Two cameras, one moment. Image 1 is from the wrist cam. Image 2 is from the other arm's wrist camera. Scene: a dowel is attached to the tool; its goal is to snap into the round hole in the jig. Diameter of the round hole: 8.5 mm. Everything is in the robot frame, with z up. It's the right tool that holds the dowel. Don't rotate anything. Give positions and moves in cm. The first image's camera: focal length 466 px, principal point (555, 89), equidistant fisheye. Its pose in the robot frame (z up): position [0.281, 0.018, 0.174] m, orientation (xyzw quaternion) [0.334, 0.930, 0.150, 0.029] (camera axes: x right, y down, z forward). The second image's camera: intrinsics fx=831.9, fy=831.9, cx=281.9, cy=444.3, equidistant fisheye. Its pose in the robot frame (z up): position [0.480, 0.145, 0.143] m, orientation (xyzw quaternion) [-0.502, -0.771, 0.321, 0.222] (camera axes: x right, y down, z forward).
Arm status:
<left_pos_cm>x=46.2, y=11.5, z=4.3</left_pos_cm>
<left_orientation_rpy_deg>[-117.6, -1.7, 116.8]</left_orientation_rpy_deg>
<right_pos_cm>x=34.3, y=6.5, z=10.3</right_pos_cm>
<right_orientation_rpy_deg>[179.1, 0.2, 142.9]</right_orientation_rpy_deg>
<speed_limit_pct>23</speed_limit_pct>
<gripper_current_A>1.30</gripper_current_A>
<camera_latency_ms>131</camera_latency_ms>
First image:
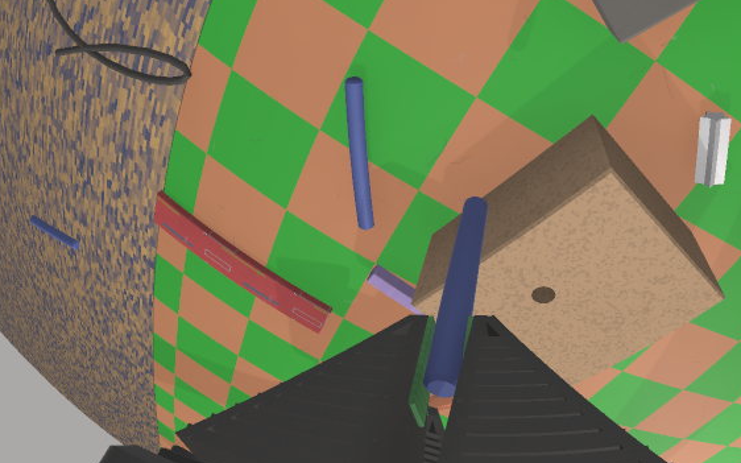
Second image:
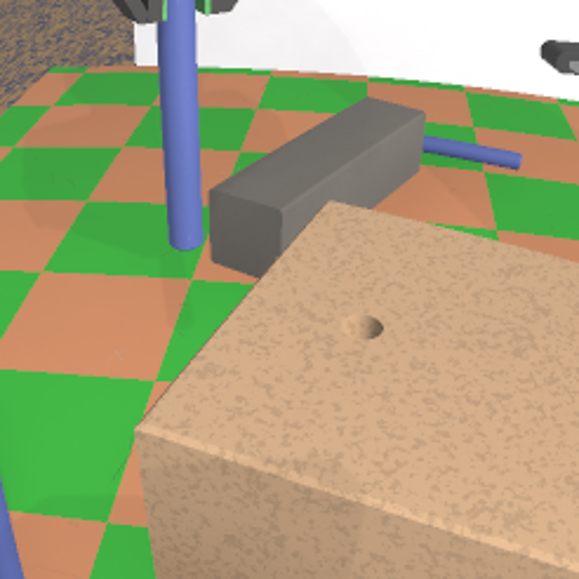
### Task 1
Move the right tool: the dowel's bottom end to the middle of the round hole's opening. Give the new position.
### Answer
x=35.3, y=10.9, z=10.0

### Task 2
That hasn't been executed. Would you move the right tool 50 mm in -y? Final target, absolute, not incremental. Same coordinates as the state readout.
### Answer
x=34.3, y=1.5, z=10.3

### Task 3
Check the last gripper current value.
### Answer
1.30 A
